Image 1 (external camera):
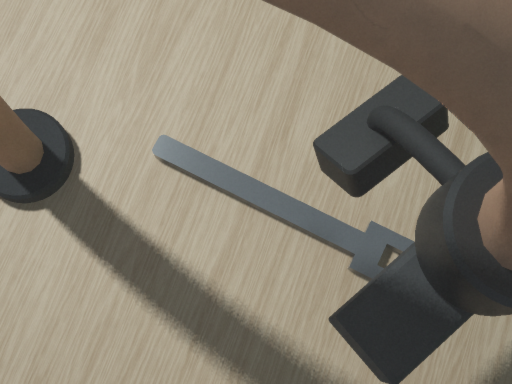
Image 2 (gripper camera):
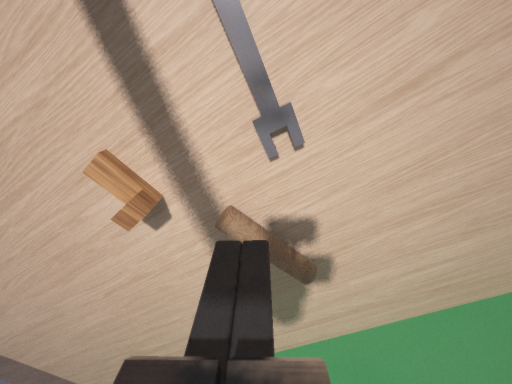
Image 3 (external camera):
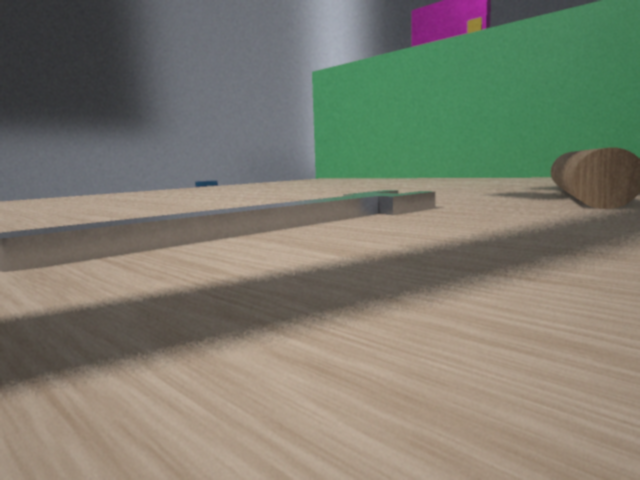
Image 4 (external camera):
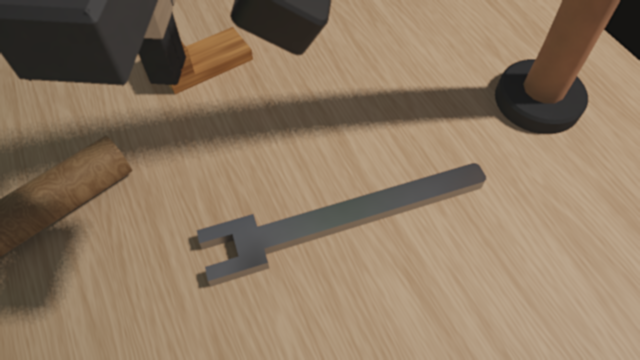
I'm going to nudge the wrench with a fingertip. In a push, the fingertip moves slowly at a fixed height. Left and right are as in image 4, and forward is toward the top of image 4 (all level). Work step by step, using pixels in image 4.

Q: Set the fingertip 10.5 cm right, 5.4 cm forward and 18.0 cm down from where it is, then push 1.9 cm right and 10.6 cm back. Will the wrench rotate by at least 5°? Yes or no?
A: Center of mass: (336, 218)
Path: (336, 164) to (361, 269)
Looking along the push, its line passes 1.1 cm left of the center of mass.
Pushing on the left turns it clockwise.
Answer: Yes
